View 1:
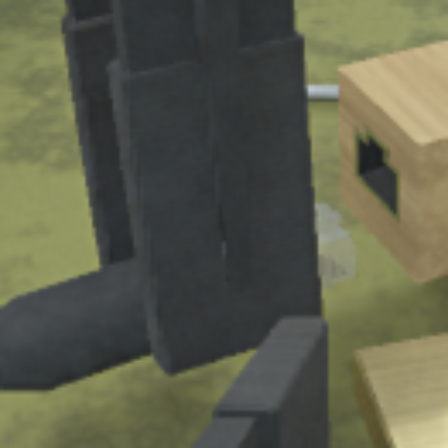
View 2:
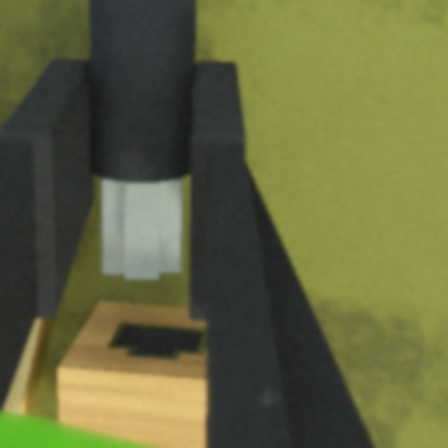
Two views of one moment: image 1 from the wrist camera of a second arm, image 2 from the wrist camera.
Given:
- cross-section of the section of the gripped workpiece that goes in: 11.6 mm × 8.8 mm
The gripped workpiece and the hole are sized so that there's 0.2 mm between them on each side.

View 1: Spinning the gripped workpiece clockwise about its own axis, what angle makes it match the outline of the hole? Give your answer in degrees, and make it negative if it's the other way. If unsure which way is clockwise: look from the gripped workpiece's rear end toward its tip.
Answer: 13
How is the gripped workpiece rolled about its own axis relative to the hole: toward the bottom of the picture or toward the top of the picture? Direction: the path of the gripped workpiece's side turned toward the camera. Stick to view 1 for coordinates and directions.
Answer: up
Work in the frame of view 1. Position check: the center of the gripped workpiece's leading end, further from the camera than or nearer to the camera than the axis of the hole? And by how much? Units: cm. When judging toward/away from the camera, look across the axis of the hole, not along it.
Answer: further, 0.05 cm
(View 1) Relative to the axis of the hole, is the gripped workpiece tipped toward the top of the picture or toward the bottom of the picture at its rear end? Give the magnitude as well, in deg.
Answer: 0°
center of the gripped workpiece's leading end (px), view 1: [337, 241]
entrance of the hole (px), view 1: [376, 174]
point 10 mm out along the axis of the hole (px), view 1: [313, 193]
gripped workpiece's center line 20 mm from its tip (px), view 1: [206, 284]
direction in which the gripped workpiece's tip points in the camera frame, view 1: [0.86, -0.33, 0.40]
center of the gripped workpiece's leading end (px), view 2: [141, 266]
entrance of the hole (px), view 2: [160, 338]
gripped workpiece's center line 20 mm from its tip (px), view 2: [142, 139]
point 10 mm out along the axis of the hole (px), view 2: [161, 274]
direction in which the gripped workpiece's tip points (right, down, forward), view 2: [-0.02, 0.97, 0.23]
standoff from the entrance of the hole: 0.86 cm
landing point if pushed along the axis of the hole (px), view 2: [140, 319]
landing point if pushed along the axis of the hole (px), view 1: [390, 225]
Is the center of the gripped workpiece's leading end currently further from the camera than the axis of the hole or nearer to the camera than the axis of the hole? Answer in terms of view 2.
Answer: further
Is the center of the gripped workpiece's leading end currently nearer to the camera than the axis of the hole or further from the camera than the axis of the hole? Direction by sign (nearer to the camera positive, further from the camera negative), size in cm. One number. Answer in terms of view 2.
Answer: -0.70
